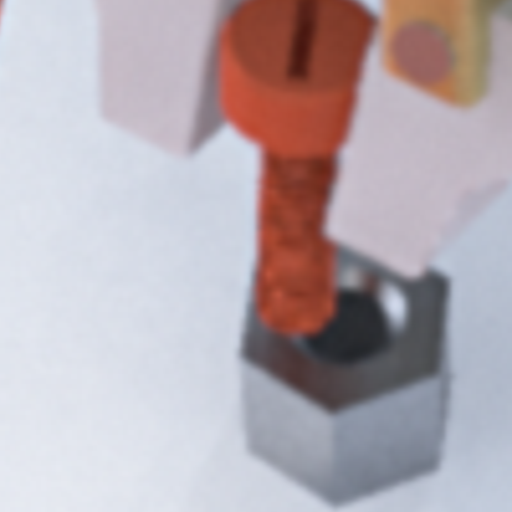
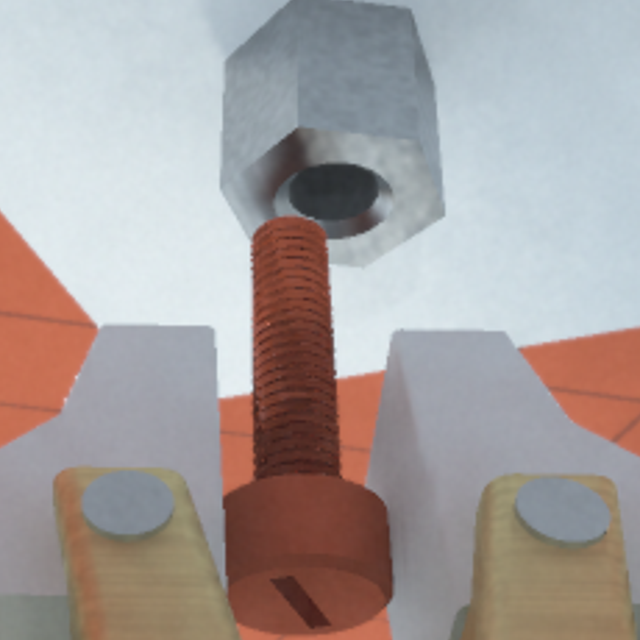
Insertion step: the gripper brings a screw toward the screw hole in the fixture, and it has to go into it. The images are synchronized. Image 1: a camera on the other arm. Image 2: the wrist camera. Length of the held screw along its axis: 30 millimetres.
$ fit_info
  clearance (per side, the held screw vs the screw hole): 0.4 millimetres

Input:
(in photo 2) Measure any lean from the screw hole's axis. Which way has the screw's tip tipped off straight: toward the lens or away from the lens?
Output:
Away from the lens, by 4°.
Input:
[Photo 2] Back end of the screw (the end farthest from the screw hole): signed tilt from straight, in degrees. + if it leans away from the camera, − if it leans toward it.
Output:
-4°
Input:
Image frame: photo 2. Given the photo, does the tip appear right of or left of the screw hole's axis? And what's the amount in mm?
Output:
left, 3.4 mm
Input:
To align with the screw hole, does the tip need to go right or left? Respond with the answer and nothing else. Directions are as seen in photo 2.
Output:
right
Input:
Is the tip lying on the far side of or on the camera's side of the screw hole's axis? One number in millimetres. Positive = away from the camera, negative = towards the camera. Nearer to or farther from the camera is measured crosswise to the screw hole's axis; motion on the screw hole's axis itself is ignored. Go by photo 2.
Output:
1.7
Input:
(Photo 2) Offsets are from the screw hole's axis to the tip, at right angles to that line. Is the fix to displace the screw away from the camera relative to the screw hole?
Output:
No
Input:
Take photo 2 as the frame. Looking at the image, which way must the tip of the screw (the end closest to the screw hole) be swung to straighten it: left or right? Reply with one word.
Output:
right
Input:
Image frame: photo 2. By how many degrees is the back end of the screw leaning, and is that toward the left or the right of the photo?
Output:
2°, toward the right.
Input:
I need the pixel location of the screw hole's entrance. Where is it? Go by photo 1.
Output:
[345, 317]
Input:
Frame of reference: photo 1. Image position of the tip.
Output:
[294, 304]
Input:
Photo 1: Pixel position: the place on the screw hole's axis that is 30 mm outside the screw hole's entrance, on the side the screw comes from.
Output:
[335, 73]
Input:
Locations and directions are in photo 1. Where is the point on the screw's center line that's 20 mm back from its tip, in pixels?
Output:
[300, 132]
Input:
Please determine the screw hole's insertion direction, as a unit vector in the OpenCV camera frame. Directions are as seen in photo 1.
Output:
[0.04, 0.62, 0.79]
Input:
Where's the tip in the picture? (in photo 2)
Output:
[289, 240]
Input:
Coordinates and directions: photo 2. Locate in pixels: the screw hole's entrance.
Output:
[333, 202]
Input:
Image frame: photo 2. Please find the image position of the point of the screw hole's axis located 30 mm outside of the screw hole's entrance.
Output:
[342, 574]
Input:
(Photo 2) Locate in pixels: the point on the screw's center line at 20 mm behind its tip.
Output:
[297, 464]
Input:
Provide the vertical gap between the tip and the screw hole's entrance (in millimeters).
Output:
2.1 mm
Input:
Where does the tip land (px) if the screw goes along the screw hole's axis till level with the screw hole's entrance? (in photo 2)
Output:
[289, 218]
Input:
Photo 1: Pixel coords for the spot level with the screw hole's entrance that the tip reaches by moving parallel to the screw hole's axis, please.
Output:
[294, 320]
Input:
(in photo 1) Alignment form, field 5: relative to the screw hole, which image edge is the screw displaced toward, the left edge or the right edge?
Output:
Left edge
